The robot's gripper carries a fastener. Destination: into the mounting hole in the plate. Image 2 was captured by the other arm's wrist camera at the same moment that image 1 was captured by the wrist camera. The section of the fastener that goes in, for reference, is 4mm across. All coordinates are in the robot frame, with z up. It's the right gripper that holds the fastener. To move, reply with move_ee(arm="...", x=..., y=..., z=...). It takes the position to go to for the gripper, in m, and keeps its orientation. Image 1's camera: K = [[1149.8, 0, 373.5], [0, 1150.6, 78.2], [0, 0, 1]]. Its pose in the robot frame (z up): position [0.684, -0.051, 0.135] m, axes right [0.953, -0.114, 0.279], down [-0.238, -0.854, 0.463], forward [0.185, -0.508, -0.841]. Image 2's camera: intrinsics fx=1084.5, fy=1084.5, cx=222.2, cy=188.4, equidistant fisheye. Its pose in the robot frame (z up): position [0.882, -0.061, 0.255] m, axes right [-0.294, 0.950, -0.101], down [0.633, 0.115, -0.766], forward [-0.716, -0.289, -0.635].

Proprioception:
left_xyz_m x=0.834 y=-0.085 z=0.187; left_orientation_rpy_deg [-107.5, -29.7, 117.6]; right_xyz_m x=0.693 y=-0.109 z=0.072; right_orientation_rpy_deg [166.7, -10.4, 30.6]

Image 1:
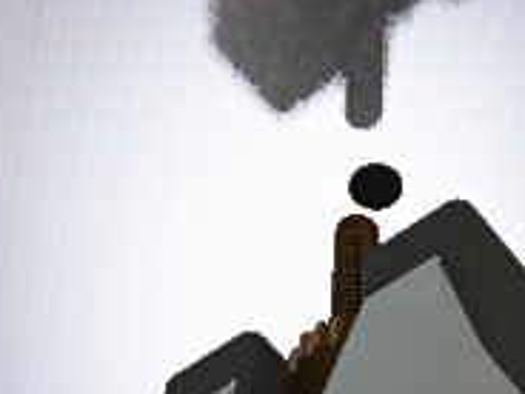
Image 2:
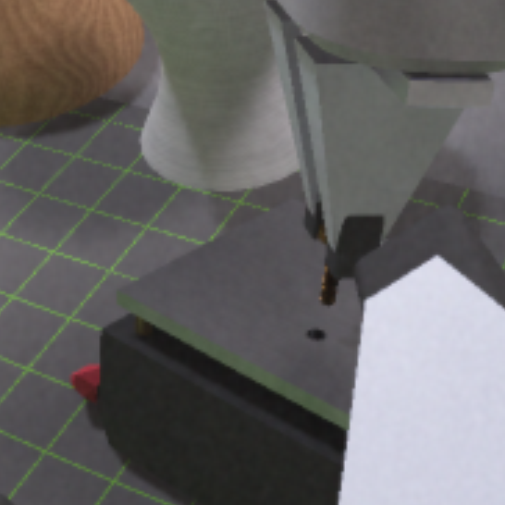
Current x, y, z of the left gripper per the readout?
x=0.834 y=-0.085 z=0.187
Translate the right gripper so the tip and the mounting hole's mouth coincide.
move_ee(arm="right", x=0.697, y=-0.111, z=0.064)
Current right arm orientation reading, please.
[166.7, -10.4, 30.6]
